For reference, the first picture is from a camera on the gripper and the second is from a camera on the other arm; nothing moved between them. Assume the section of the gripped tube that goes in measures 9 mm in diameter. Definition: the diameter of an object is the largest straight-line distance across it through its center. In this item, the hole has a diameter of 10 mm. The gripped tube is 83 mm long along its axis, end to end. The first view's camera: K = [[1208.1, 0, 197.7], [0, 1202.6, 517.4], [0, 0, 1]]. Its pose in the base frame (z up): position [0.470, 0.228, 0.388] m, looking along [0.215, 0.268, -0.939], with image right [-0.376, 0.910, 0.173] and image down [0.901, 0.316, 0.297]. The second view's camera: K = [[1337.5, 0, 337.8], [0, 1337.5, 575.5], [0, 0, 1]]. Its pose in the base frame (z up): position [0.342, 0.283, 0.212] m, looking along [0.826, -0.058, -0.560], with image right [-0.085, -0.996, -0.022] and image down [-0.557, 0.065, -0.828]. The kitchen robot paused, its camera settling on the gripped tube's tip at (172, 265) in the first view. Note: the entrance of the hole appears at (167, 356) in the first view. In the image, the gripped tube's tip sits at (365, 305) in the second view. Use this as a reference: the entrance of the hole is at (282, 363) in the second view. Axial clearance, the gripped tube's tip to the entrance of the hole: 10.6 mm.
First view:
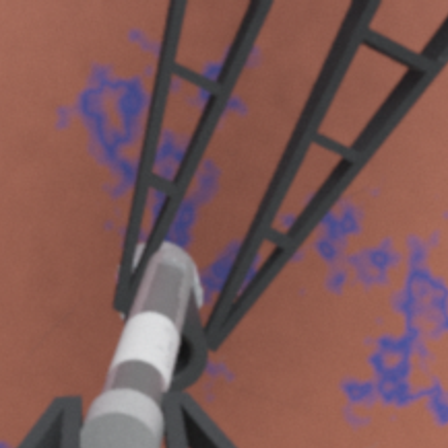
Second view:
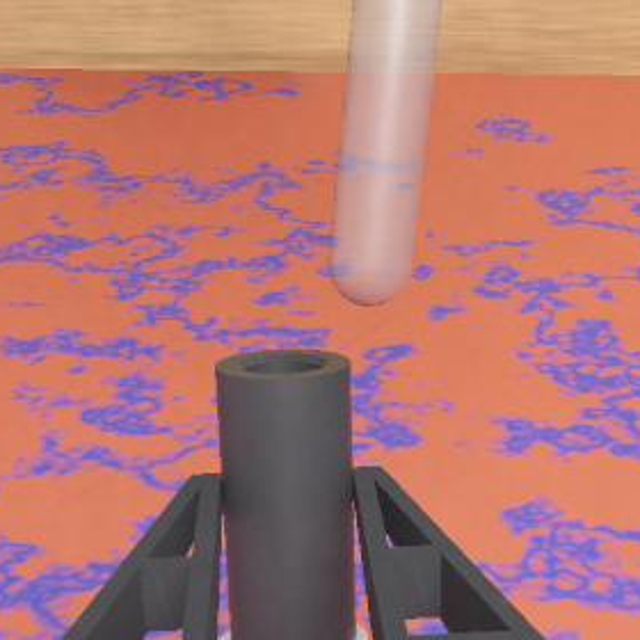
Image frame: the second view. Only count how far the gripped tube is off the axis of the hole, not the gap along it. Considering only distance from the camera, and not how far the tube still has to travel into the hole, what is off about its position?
It is too close to the camera
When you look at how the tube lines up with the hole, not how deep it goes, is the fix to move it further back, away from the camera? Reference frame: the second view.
Yes
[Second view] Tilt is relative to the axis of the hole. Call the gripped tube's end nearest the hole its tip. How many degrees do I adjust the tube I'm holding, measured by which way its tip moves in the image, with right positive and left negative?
7°
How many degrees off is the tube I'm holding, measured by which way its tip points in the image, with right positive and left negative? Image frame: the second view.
-7°
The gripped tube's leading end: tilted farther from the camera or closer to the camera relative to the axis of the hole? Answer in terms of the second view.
Closer
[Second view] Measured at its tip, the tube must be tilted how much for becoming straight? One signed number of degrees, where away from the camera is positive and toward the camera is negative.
+4°
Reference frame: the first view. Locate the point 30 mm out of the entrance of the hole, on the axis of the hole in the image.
(175, 413)
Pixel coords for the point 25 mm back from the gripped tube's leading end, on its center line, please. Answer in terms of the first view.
(159, 308)
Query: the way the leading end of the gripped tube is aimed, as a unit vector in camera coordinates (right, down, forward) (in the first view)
[0.07, -0.48, 0.88]
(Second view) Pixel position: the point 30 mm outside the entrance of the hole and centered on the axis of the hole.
(272, 110)
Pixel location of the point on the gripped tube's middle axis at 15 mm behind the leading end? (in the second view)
(380, 161)
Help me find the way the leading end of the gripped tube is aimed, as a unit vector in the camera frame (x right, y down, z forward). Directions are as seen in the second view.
[-0.10, 0.95, 0.30]
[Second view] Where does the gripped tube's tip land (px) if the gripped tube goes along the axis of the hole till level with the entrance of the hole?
(366, 400)
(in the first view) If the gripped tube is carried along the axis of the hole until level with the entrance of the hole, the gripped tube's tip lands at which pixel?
(169, 249)
